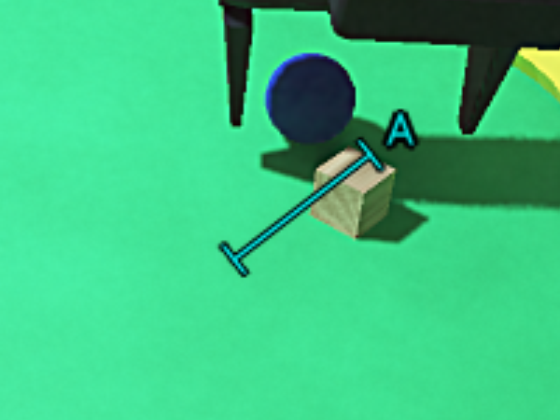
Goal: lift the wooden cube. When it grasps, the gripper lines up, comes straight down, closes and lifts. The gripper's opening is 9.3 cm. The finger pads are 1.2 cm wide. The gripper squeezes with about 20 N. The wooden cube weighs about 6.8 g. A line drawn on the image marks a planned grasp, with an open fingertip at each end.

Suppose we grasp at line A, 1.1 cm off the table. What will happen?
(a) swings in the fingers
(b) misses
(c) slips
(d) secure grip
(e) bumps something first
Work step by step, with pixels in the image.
Open fingertips: [234, 259] and [370, 154]
Way in: clear.
The fingers overlap it by 1.1 cm from their tips.
Width at the pads: 2.3 cm
Once gripped, the pads press on it about 5° from head-on.
Weight: about 6.8 g
Center of mass: [352, 192], 0.9 cm horizontally from the middle of where it's gripped
The pads can hold that.
Answer: d
